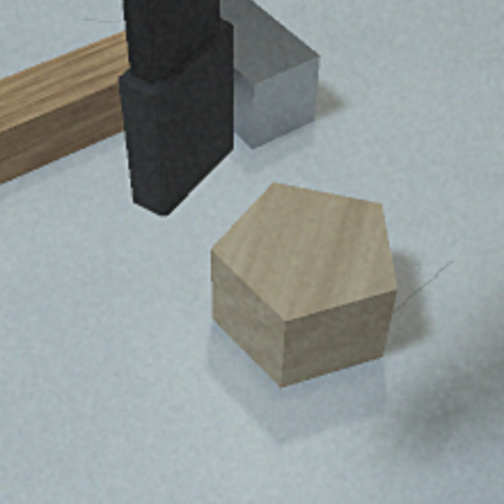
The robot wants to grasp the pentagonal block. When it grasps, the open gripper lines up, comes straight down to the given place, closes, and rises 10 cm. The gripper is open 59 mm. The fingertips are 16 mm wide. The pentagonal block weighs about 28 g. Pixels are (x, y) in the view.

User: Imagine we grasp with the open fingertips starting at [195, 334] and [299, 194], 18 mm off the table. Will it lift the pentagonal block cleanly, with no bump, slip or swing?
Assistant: Yes
